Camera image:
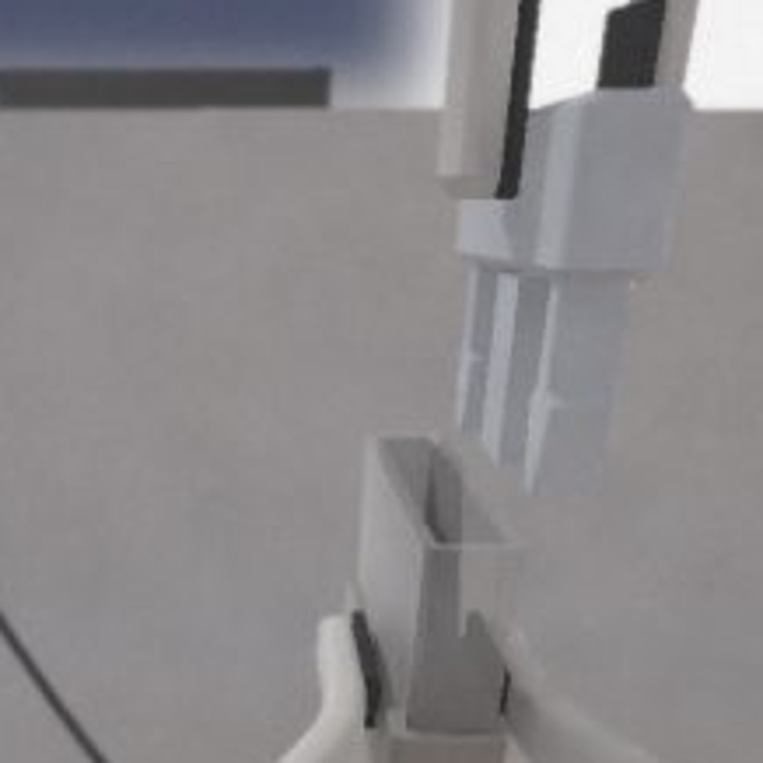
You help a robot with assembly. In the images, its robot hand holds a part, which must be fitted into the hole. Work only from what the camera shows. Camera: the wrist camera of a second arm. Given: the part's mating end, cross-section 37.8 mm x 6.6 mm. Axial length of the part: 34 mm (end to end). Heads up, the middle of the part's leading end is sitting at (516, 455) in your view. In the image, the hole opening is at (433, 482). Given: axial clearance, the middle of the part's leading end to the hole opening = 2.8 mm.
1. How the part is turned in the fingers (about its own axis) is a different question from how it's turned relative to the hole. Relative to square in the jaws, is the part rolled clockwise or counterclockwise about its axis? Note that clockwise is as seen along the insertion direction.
clockwise
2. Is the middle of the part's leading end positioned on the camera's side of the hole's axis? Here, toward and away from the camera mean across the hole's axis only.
no
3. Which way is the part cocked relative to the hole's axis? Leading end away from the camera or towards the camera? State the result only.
towards
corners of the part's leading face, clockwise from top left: (454, 425), (504, 424), (598, 496), (532, 497)
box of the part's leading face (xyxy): [454, 424, 598, 497]
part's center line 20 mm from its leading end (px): (540, 268)
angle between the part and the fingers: 0°
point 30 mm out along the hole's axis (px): (463, 193)
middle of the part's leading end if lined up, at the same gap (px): (435, 458)
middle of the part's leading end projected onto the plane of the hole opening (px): (513, 479)
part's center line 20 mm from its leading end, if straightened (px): (544, 269)
